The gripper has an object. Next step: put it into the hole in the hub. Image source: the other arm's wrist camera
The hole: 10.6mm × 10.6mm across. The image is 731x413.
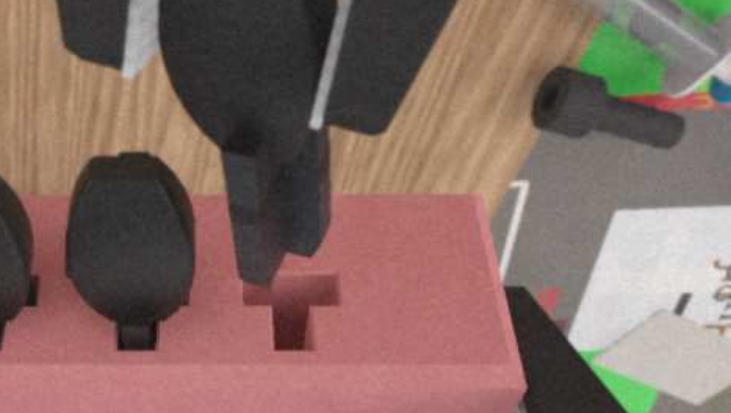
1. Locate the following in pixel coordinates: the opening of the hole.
(291, 309)

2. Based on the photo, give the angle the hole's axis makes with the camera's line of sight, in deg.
38 deg

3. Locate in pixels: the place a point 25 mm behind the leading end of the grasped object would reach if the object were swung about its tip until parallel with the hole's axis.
(290, 42)

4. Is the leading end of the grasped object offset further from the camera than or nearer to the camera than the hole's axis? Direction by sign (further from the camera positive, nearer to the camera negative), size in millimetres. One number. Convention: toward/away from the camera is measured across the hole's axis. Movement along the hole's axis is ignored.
-3

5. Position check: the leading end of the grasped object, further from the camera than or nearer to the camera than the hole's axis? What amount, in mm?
Nearer, 3 mm

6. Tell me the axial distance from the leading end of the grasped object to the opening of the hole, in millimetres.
11 mm

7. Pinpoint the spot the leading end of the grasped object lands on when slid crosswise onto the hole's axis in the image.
(299, 241)

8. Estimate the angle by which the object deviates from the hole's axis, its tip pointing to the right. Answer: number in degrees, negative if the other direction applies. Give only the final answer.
+7

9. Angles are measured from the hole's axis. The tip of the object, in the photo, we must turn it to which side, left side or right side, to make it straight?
left

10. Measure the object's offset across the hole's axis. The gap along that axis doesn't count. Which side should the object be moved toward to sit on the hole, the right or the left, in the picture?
right

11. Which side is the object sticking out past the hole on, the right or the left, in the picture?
left

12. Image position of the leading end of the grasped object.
(271, 258)

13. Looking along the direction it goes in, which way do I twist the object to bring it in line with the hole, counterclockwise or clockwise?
Twist it 23° counterclockwise.

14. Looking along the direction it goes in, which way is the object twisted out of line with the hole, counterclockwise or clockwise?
It's twisted 23° clockwise out of line.

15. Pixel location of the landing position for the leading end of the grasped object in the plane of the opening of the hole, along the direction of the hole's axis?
(265, 326)

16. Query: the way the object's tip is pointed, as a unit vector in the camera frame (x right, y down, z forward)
[0.14, 0.56, 0.82]
